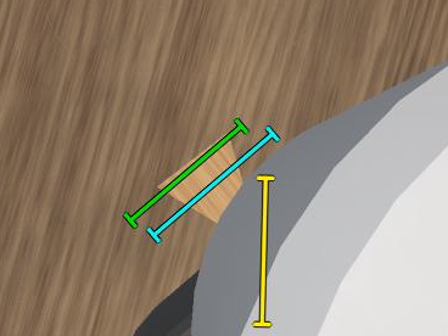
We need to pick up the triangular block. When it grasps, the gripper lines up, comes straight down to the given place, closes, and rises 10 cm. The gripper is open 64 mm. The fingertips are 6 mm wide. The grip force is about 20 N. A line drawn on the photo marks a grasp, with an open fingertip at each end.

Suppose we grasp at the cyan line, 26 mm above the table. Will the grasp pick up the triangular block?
Yes
